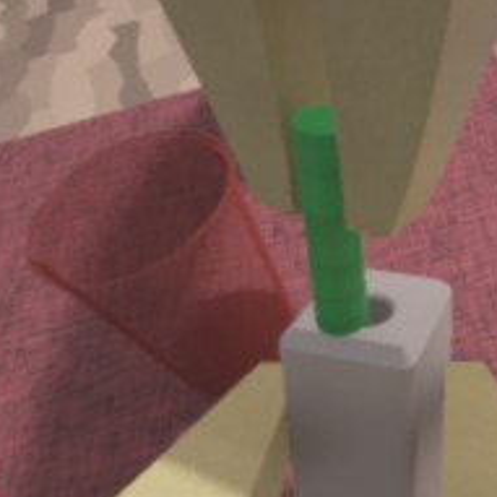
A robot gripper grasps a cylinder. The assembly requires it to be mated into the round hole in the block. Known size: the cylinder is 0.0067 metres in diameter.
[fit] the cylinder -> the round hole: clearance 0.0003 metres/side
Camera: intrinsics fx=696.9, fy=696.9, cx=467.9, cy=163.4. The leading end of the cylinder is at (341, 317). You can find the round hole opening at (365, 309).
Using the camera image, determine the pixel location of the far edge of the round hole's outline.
(364, 294)
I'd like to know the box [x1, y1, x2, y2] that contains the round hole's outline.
[338, 294, 392, 324]
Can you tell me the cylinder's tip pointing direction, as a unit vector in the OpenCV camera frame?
[-0.03, 0.84, 0.54]
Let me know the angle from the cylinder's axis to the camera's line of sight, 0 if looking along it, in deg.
46
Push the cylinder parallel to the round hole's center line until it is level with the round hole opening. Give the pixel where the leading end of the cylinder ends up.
(342, 327)
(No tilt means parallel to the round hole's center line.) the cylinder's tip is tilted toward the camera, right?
no
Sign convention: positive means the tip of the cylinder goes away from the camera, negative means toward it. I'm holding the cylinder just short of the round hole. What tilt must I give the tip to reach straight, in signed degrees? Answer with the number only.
-10
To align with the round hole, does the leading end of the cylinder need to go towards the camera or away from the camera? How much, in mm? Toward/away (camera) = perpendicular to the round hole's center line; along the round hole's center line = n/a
3.7 mm away
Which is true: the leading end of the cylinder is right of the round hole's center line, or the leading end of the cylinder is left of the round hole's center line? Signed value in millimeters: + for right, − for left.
-3.1
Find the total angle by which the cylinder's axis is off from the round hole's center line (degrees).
10
